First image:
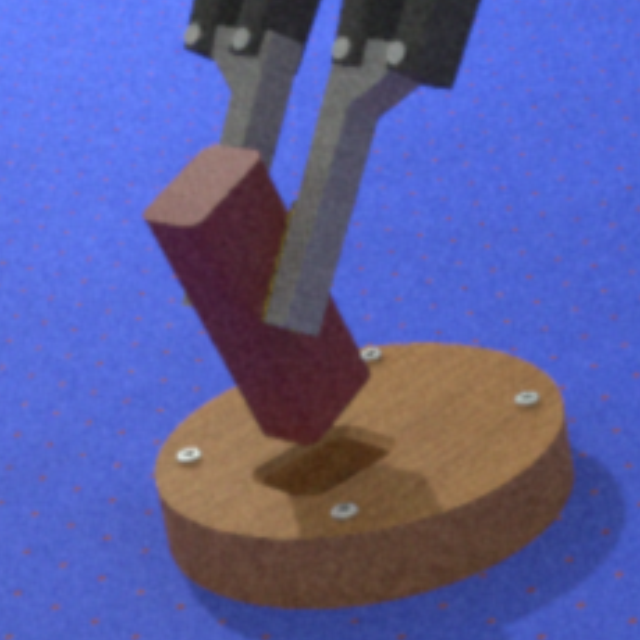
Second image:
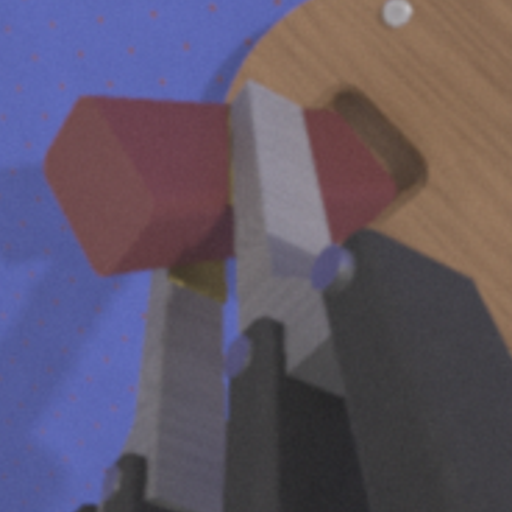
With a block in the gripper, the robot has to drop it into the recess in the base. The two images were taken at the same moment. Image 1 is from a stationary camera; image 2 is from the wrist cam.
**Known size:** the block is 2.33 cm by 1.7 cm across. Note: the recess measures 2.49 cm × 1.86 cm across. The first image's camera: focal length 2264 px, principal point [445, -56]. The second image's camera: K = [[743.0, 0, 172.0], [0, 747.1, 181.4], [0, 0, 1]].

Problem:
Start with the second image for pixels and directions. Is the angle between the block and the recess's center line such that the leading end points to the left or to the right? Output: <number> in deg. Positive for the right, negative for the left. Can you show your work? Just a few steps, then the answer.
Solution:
Leading end at [338, 175]
50 mm back along its center line: [148, 182]
If it were straight, that would be at [215, 269]
The difference has a component of 79.8 px to the left
At about 5.9 px/mm, that's 79.8 / 5.9 = 13.5 mm
Its back end leans asin(13.5 / 50) = 16° that way, so its leading end points to the right
Answer: 16

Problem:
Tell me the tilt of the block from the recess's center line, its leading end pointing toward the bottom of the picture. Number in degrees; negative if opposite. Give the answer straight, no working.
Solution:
11

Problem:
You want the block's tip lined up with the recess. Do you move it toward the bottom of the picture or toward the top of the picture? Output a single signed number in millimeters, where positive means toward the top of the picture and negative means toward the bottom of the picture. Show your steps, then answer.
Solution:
Leading end at [338, 175], recess at [353, 156]
Gap along the axis ≈ 12.7 mm
Pushed straight in, it lands at [359, 158]
Its miss has a component of 1.0 px toward the bottom of the picture
Scale that way ≈ 4.54 px/mm
Offset = 1.0 / 4.54 = 0.2 mm
Answer: 0.2

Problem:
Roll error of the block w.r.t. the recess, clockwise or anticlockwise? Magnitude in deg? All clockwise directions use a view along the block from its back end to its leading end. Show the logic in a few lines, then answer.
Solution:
Across its leading end, its midline runs from [305, 133] to [373, 220]
Matched to the recess, that would run from [308, 129] to [370, 223]
So it's rolled about 5° anticlockwise
Answer: 5 degrees anticlockwise
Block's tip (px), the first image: [316, 402]
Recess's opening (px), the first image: [324, 459]
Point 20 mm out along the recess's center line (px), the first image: [309, 373]
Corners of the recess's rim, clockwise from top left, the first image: [252, 474], [337, 426], [396, 444], [311, 495]
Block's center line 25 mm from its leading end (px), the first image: [270, 315]
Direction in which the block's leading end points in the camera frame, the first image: [0.35, 0.81, 0.46]
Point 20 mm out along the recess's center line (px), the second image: [318, 183]
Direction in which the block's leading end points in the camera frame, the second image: [0.73, -0.03, 0.68]
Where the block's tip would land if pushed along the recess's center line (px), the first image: [326, 456]

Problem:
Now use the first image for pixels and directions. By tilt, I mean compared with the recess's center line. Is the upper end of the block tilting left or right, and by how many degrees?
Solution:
Left, 14 degrees

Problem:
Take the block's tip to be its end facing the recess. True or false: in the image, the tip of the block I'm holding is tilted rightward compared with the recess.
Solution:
True
